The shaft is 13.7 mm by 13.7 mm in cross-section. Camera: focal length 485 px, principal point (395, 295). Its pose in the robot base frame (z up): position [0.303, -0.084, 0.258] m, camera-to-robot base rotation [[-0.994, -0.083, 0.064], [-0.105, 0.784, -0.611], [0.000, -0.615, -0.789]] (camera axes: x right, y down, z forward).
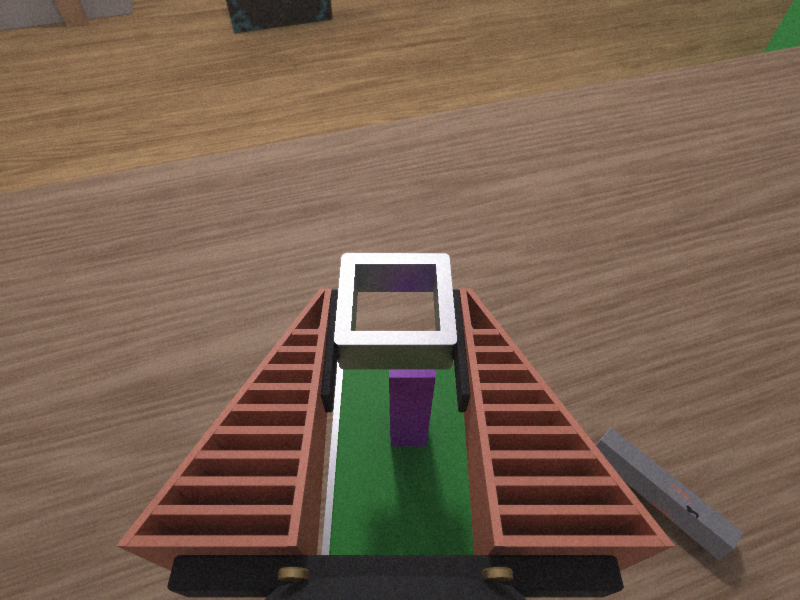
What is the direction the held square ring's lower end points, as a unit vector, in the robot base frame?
[0.00, 0.00, -1.00]
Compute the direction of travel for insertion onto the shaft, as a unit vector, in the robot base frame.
[0.00, 0.00, -1.00]
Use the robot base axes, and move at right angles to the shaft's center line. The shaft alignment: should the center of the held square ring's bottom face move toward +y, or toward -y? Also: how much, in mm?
+y, 7 mm
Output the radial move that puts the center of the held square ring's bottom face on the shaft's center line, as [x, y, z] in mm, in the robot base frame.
[-5.6, 7.0, 0.0]
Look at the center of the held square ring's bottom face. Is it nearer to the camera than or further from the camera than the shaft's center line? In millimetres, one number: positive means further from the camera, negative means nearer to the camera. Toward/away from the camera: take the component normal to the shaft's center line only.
7
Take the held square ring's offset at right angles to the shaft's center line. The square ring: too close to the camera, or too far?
Too far
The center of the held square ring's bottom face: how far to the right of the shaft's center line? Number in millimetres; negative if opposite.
-5
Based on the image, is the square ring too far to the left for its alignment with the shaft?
Yes
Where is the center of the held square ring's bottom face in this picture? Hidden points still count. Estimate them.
(395, 323)
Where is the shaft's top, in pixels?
(411, 357)
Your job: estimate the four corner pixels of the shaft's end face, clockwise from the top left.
(389, 337), (433, 337), (435, 377), (388, 377)
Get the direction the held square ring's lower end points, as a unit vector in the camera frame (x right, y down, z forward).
[0.00, 0.61, 0.79]
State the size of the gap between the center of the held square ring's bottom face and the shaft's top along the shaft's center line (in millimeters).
7 mm
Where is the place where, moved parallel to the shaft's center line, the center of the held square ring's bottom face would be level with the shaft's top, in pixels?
(395, 335)
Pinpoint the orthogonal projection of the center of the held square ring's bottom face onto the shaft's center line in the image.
(412, 344)
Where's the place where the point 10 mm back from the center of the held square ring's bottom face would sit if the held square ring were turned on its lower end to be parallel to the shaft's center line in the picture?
(395, 302)
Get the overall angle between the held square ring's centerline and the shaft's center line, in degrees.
0.0 degrees
